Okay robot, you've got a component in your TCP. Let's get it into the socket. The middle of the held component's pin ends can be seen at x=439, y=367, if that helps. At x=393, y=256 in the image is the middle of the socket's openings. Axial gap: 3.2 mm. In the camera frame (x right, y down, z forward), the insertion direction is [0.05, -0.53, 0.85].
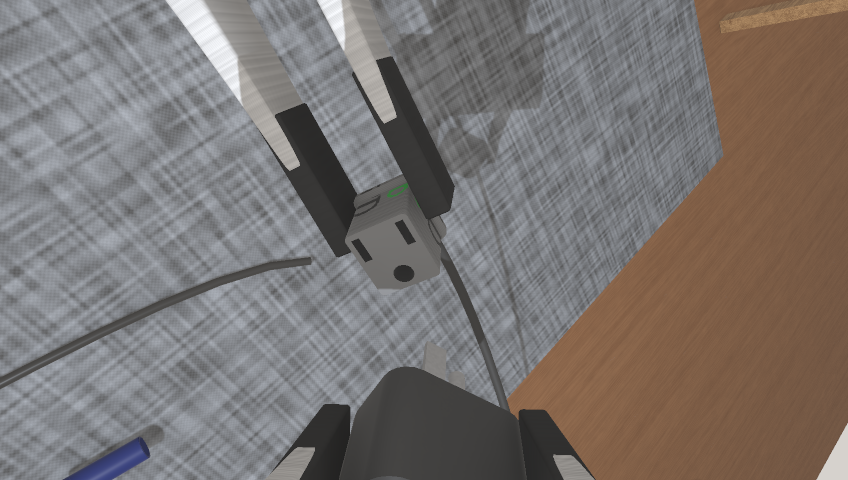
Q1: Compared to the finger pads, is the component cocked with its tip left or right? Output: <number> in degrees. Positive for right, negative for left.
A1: 2
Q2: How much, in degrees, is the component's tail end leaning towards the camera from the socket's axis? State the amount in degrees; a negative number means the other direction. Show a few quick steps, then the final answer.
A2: Tip at x=439, y=367
30 mm back along its center line: x=433, y=459
If it were straight, that would be at x=436, y=463
The difference has a component of 3.5 px closer to the camera
At about 2.51 px/mm, that's 3.5 / 2.51 = 1.4 mm
Its tail end leans asin(1.4 / 30) = 3° that way, so its tip points farther from the camera
Answer: 3
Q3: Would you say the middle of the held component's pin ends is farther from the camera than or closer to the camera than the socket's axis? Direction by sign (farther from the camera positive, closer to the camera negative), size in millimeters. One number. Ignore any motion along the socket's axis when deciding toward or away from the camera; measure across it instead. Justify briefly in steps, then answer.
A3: Tip at x=439, y=367, socket at x=393, y=256
Gap along the axis ≈ 3.2 mm
Pushed straight in, it lands at x=439, y=359
Its miss has a component of 97.0 px farther from the camera
Scale that way ≈ 2.74 px/mm
Offset = 97.0 / 2.74 = 35.4 mm
Answer: 35.4
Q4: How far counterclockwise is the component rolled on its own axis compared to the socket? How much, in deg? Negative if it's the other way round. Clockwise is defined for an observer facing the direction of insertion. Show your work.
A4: Across its tip, its midline runs from x=415, y=355 to x=463, y=378
Matched to the socket, that would run from x=427, y=347 to x=451, y=386
So it's rolled about 33° counterclockwise
Answer: 33
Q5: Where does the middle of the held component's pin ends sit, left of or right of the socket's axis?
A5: Right
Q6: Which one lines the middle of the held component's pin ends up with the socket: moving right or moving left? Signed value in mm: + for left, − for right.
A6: 15.6
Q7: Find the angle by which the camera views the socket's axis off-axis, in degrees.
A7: 35 degrees
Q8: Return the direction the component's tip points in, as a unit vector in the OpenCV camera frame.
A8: [0.08, -0.49, 0.87]
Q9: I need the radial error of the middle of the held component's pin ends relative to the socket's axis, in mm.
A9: 38.7 mm
